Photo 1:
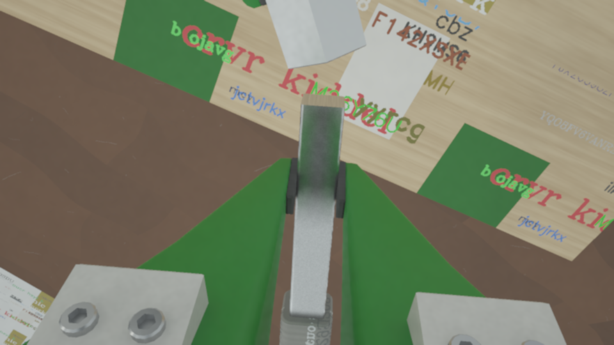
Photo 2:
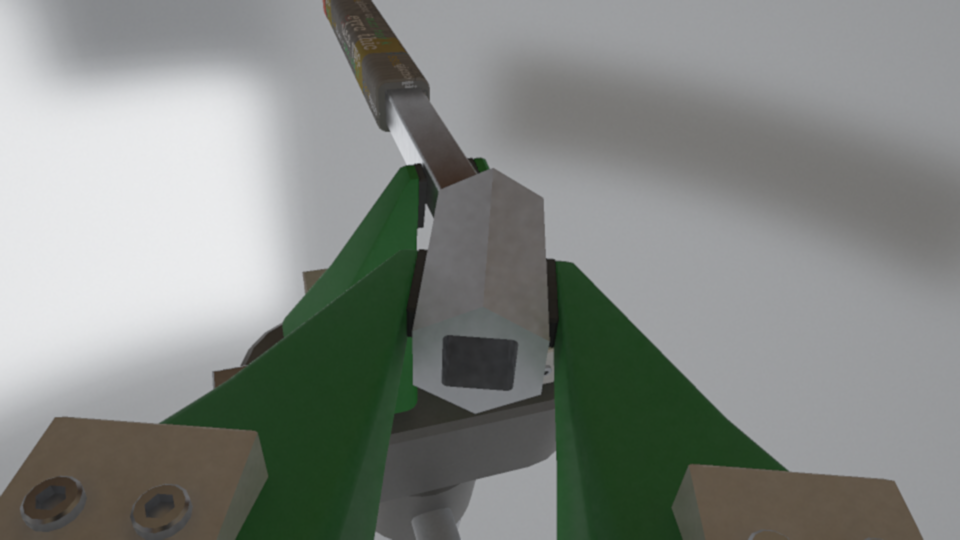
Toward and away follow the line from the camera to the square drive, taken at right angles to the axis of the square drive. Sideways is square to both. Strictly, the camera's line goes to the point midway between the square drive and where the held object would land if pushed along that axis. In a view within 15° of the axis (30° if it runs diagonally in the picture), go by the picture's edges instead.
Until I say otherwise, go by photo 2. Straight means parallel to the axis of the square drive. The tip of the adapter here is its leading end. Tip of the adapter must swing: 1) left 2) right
1
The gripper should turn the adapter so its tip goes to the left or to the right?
So the tip goes to the left.
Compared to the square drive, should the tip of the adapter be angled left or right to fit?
Left.
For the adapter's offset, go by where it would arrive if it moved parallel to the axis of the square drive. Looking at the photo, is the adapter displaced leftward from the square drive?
No
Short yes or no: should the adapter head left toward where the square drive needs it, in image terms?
Yes
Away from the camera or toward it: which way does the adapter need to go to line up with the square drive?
away
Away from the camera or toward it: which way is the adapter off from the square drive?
toward
